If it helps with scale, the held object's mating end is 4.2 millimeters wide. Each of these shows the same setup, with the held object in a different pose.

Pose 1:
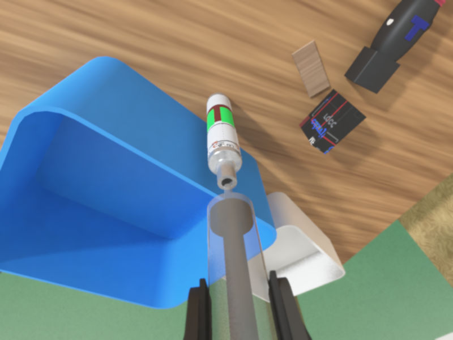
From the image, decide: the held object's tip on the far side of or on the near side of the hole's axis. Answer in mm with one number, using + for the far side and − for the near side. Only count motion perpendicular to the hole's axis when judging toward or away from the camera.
0.0

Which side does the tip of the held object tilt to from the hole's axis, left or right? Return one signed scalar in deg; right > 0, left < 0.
0.0

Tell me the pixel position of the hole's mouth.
[227, 182]

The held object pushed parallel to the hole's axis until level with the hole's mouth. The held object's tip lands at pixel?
[227, 182]

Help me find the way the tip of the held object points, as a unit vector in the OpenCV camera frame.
[-0.07, -0.63, 0.78]

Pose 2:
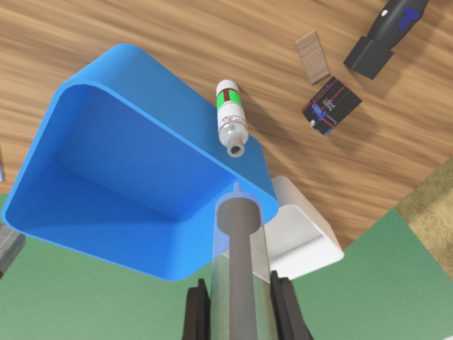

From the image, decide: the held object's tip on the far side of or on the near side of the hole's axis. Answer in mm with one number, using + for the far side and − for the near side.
+1.4

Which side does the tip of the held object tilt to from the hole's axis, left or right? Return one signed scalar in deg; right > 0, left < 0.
+3.4

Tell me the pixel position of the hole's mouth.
[235, 150]

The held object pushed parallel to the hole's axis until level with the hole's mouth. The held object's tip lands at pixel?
[233, 152]

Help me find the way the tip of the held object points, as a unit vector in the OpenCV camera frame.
[0.01, -0.64, 0.77]

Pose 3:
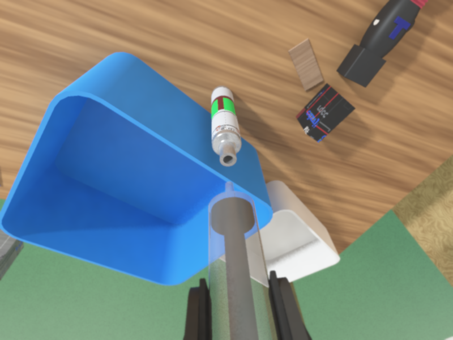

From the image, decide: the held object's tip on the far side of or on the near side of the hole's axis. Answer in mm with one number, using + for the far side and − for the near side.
-4.1

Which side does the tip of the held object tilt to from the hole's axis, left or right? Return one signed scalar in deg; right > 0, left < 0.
-0.3

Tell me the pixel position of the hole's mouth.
[228, 159]

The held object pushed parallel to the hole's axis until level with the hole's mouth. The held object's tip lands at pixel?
[226, 153]

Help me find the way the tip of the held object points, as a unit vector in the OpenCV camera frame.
[-0.06, -0.65, 0.76]

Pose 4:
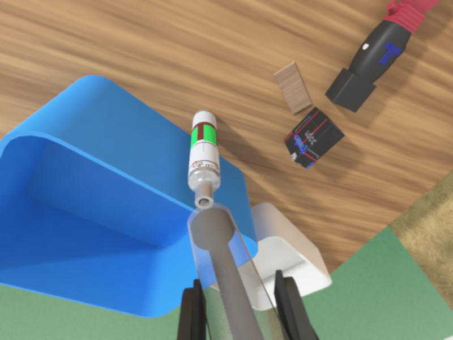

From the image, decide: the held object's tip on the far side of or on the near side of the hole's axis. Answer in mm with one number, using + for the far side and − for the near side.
-3.1

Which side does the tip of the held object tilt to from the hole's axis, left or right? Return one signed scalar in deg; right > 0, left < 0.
-10.9

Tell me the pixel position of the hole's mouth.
[204, 202]

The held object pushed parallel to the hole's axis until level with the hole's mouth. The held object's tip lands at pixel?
[203, 198]

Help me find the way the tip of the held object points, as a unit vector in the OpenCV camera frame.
[-0.27, -0.45, 0.85]

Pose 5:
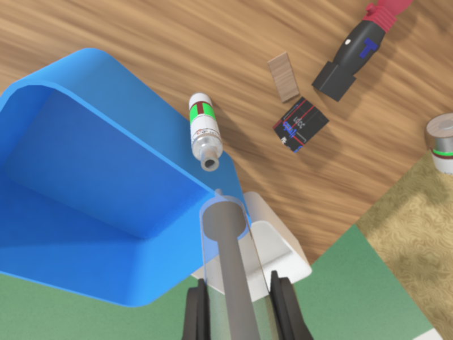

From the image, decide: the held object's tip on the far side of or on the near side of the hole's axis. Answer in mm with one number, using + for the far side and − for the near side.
+3.9

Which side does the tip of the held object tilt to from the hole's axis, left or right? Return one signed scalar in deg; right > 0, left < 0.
-0.1

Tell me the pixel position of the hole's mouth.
[210, 164]

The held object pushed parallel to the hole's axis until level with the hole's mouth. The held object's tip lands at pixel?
[214, 169]

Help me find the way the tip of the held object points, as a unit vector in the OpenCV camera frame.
[-0.15, -0.57, 0.81]

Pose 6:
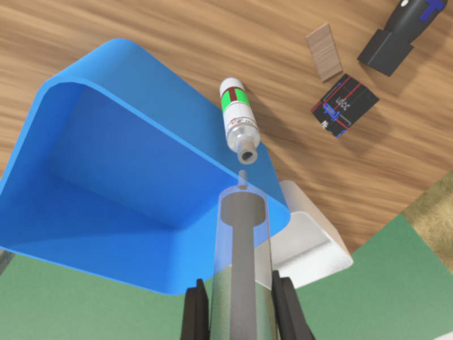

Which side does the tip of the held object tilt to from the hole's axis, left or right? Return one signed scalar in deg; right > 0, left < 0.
+8.7

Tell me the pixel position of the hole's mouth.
[247, 156]

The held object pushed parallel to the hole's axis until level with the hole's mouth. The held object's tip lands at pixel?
[239, 157]

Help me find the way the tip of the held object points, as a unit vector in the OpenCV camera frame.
[0.04, -0.77, 0.64]

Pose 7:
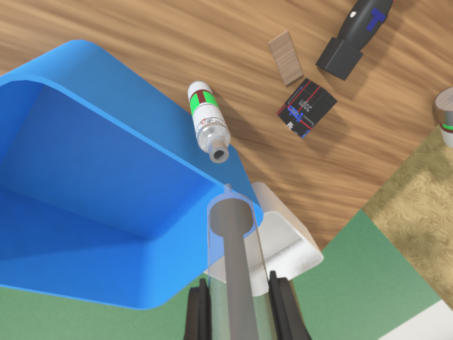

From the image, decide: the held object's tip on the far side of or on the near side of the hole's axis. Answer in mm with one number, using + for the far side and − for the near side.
+9.6

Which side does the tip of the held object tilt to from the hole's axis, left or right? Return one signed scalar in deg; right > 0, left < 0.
+7.5

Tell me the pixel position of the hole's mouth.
[219, 155]

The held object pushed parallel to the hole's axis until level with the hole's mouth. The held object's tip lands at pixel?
[222, 170]

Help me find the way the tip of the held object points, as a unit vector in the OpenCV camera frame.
[-0.07, -0.63, 0.78]

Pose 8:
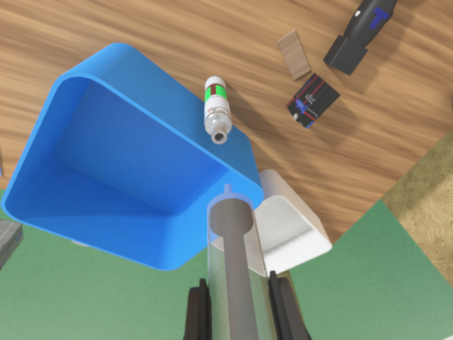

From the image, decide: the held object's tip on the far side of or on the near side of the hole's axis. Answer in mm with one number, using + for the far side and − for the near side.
+2.3

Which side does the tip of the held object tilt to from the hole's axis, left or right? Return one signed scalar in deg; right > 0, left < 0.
-0.4

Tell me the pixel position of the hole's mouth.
[219, 137]

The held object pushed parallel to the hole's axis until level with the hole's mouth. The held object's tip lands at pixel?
[223, 140]

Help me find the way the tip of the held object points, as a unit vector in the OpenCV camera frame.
[-0.07, -0.63, 0.78]
